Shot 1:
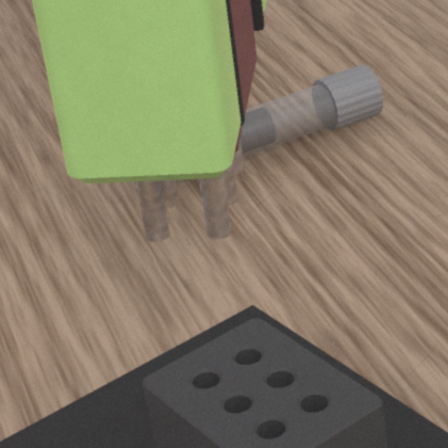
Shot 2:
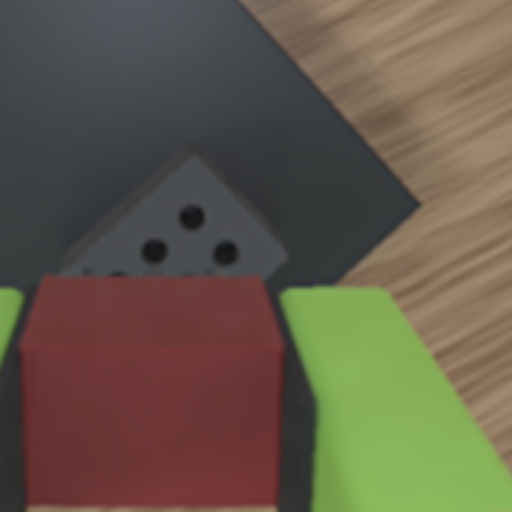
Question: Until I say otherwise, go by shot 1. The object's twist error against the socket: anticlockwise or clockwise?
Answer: The twist error is clockwise.

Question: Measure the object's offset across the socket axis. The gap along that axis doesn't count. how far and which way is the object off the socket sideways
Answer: 4.5 mm left

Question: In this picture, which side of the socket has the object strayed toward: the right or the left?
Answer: It has strayed toward the left.

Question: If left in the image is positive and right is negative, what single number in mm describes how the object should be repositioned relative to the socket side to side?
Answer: -4.5 mm

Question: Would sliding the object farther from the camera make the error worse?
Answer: No
